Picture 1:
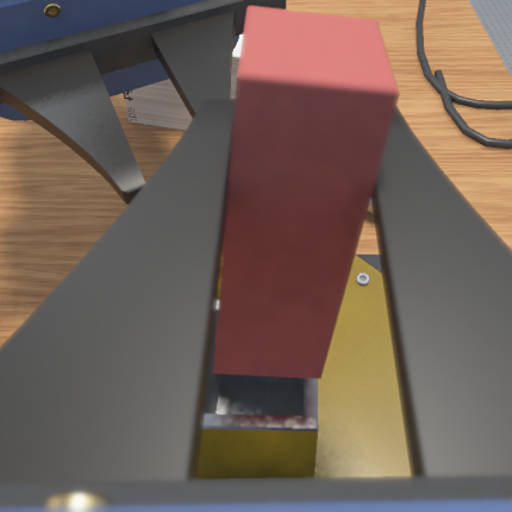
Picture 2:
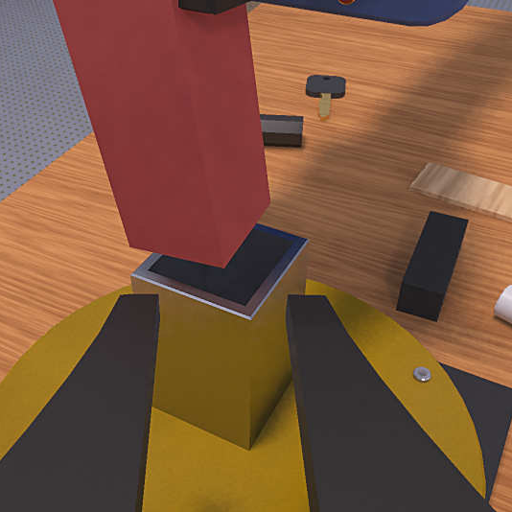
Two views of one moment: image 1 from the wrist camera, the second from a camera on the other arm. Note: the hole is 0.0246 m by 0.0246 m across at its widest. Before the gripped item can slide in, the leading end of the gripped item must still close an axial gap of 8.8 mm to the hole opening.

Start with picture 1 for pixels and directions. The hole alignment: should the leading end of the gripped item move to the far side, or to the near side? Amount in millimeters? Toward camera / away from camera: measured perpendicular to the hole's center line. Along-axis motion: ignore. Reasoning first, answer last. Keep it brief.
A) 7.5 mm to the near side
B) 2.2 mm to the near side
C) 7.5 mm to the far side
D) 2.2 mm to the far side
Picture 1: lower end at (268, 327), hole at (254, 358)
Picture 2: lower end at (201, 226), hole at (222, 255)
Let g be the gap along the axis, d the offset away from picture 1's camera, and s the offset to the right in picture 1
s ≈ 3.8 mm
In picture 1 it looks 5.9 mm out along the axis: 0.46 g + 0.89 d - 0.03 s = 5.9
In picture 2 it looks 6.5 mm out along the axis: 0.77 g - 0.59 d + 0.25 s = 6.5
Solving: g = 8.9 mm, d = 2.2 mm
=> B
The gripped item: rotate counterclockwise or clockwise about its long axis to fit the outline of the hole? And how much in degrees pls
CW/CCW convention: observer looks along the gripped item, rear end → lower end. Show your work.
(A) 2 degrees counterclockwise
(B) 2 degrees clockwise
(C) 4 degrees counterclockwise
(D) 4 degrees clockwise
Across its lower end, its midline runs from (220, 325) to (316, 330)
Matched to the hole, that would run from (221, 323) to (316, 332)
So it's rolled about 2° counterclockwise
=> B
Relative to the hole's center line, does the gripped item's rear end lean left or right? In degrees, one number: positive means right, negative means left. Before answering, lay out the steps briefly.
Lower end at (268, 327)
50 mm back along its center line: (296, 163)
If it were straight, that would be at (263, 173)
The difference has a component of 33.6 px right
At about 5.61 px/mm, that's 33.6 / 5.61 = 6.0 mm
Its rear end leans asin(6.0 / 50) = 7° that way, so its lower end points left
=> 7
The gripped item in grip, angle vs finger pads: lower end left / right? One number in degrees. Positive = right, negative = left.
-7
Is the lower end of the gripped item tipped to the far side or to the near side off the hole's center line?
Near side
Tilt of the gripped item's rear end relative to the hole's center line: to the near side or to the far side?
Far side
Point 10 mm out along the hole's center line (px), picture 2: (221, 220)
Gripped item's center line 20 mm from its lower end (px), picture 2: (184, 146)
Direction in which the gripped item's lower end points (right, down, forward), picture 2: [0.14, 0.74, 0.65]
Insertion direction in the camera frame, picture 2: [0.01, 0.75, 0.66]
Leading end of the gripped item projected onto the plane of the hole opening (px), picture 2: (203, 257)
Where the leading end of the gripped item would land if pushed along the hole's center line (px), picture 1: (269, 347)
